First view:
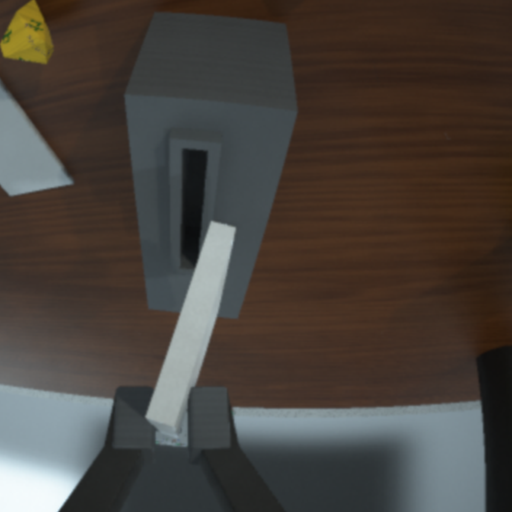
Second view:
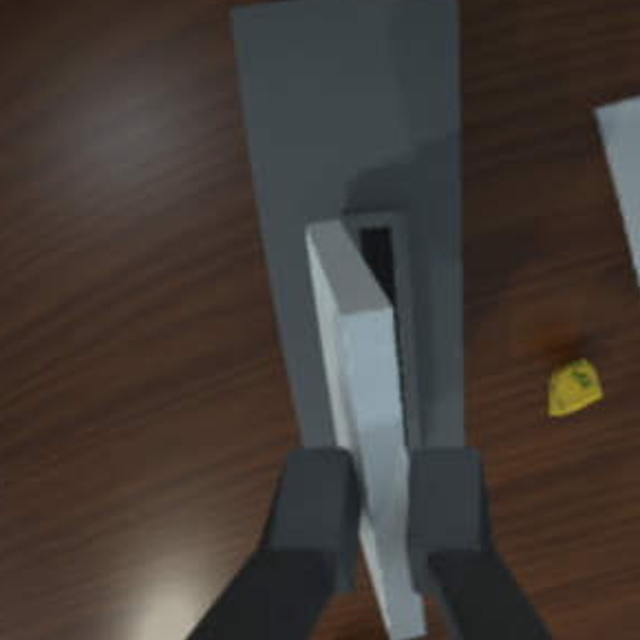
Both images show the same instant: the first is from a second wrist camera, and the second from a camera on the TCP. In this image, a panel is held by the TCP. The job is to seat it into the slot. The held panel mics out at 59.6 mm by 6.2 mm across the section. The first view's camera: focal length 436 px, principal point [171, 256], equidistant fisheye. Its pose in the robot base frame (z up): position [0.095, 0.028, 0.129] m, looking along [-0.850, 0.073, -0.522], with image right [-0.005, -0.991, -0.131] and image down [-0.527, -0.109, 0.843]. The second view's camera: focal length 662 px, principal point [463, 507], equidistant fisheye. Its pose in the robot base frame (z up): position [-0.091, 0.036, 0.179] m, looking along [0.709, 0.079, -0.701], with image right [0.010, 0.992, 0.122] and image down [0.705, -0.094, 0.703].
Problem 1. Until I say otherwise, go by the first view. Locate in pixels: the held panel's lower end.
[215, 274]
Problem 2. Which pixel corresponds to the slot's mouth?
[191, 220]
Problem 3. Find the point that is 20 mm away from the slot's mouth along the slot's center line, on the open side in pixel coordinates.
[183, 277]
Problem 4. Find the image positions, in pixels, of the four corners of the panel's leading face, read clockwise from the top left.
[211, 220], [236, 227], [218, 309], [202, 304]
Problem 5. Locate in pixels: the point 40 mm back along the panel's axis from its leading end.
[175, 402]
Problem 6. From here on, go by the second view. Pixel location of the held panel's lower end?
[340, 363]
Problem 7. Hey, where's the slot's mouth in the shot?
[386, 351]
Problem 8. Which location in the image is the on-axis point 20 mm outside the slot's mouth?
[388, 403]
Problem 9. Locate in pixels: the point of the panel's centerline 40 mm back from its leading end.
[378, 474]
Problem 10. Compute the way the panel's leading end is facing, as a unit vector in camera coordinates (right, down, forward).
[-0.30, -0.60, 0.74]
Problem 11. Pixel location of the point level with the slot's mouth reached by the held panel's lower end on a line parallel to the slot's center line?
[342, 330]
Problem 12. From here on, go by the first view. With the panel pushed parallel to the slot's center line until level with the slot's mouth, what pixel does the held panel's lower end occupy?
[219, 236]
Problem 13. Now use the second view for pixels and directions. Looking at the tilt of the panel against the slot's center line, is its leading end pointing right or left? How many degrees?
left, 10°
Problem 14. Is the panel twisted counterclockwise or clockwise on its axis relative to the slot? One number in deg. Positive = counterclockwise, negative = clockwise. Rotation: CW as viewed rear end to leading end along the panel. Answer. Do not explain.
0
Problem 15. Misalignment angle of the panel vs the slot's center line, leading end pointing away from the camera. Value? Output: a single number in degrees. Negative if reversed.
7
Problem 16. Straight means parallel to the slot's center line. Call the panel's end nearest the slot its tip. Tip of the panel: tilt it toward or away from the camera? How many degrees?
Toward, 7°
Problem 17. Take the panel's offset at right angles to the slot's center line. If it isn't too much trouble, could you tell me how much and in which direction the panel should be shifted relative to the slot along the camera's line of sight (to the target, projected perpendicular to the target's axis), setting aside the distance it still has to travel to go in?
5.7 mm away from the camera
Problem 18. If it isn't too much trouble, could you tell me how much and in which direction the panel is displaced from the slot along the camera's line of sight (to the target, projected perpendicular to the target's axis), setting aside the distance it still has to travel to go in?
5.7 mm toward the camera
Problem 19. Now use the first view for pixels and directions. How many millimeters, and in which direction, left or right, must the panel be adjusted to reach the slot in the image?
9.2 mm, left
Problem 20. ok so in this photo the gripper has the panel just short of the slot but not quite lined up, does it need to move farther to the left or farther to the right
farther to the left
